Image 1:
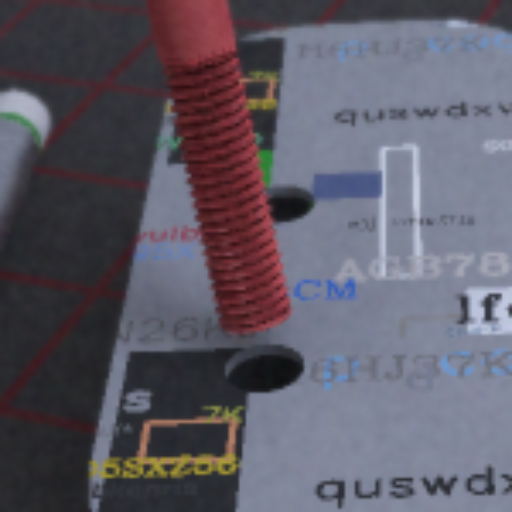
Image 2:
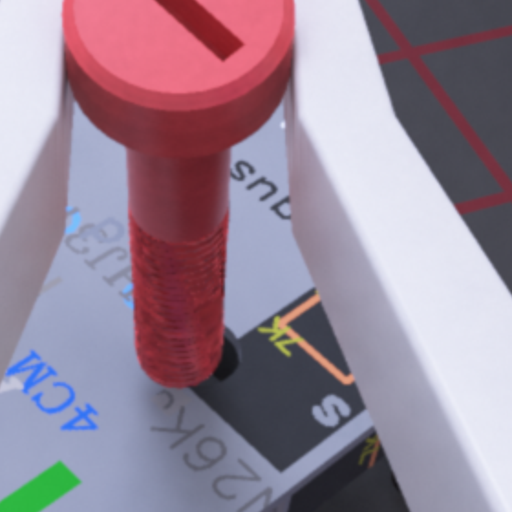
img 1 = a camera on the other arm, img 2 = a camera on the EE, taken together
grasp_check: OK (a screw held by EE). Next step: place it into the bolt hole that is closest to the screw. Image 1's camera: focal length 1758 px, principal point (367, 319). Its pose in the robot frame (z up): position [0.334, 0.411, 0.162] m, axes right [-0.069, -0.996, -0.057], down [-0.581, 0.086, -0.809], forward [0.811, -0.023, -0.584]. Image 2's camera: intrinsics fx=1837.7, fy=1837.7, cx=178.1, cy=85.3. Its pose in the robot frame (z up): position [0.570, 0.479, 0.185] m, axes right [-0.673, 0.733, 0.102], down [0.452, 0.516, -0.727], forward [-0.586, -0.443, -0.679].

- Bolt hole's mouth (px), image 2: (196, 349)
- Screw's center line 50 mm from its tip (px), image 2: (178, 48)

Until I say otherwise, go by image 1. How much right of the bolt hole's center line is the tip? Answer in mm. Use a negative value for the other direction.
-0.3

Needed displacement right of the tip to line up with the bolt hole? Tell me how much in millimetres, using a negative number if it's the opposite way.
+0.3
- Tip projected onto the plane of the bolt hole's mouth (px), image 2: (174, 374)

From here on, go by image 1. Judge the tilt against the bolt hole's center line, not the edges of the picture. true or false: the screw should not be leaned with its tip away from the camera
false

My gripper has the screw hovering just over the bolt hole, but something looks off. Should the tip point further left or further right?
Further left.

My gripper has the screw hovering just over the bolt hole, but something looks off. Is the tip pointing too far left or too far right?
Too far right.
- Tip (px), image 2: (178, 349)
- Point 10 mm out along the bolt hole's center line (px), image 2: (209, 279)
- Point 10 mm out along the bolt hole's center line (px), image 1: (255, 288)
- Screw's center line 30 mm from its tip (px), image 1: (194, 39)
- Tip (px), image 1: (256, 319)
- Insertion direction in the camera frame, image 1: [0.06, 0.81, 0.58]

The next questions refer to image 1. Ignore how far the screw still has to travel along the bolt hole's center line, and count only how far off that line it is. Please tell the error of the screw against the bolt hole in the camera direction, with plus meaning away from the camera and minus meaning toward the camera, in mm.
+3.6 mm

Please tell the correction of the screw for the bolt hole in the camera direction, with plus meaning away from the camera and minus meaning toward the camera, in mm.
-3.6 mm
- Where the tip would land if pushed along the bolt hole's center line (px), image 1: (259, 347)
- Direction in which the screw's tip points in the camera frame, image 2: [0.00, 0.52, 0.85]
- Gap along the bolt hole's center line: 3.6 mm
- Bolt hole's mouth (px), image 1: (264, 367)

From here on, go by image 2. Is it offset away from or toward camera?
Toward

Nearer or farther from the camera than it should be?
nearer

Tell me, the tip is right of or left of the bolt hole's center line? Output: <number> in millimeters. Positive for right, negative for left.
-1.6

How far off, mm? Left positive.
1.6 mm
